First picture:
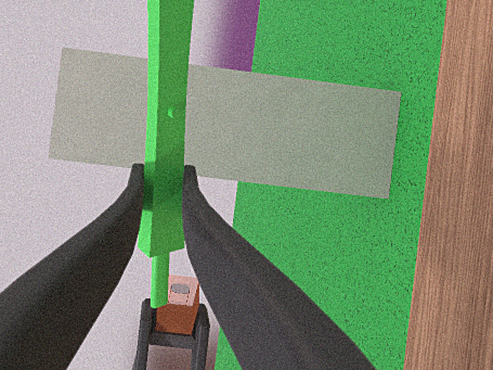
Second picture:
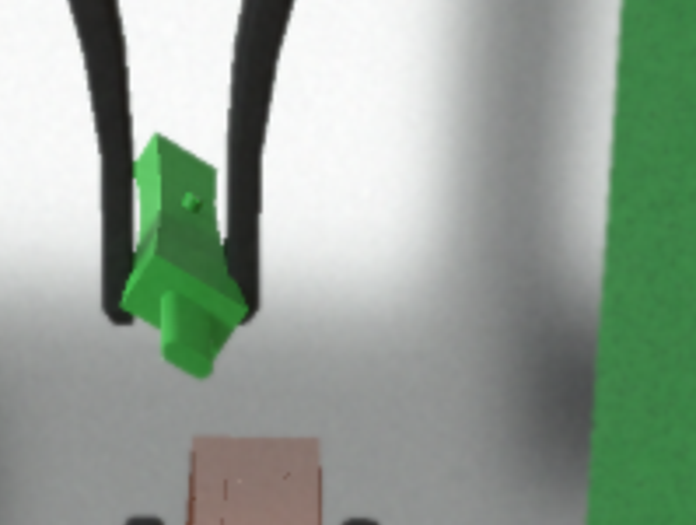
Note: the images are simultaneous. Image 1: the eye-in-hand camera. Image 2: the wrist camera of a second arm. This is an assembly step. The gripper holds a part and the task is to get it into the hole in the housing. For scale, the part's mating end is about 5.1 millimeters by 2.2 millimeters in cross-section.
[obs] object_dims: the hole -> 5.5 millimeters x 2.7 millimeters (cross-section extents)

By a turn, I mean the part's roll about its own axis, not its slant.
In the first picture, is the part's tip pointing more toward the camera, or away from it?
Away
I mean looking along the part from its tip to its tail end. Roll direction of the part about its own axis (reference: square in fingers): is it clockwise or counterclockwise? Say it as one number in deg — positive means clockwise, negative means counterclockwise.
32
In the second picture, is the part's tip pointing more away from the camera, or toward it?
Toward
